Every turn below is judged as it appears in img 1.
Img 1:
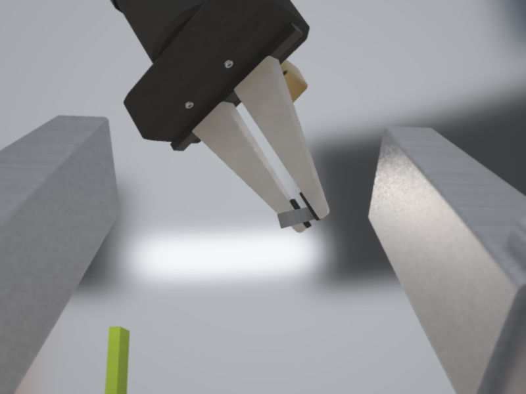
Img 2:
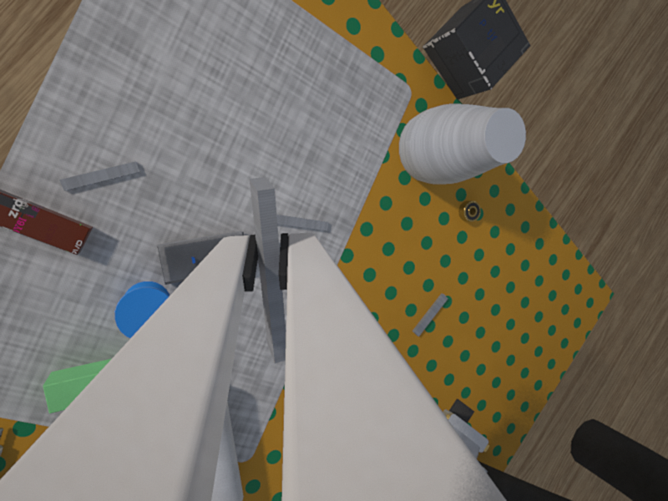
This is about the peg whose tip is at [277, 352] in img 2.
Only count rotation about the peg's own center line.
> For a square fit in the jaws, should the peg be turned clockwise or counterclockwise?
Counterclockwise
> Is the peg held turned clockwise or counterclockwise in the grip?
Clockwise
